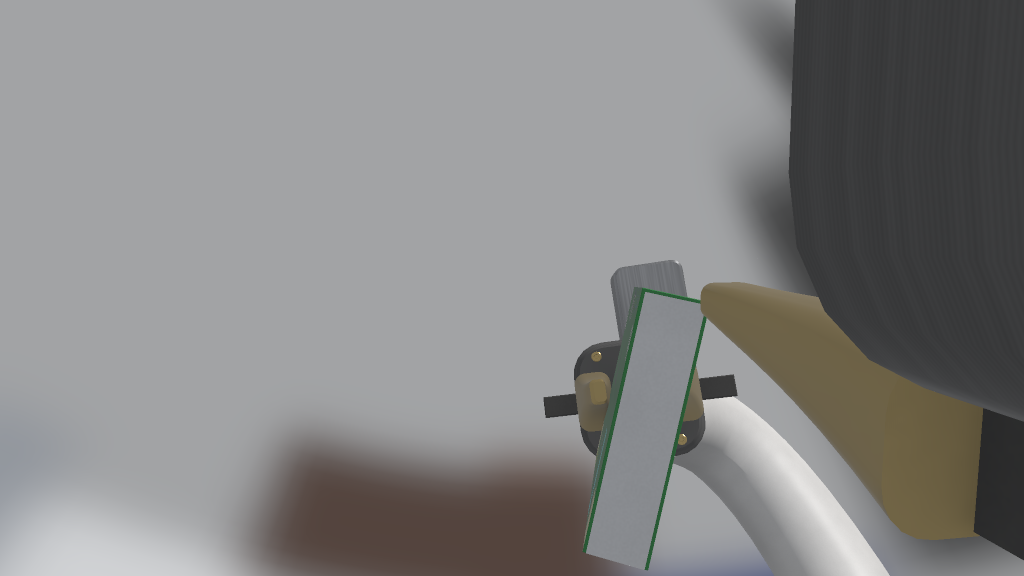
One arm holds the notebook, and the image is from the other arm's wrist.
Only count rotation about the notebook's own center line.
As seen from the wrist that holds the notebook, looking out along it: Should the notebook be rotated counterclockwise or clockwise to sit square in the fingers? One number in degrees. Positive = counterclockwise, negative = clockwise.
-20.9
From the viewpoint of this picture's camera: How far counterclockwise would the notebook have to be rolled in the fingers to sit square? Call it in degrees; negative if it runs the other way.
+20.9
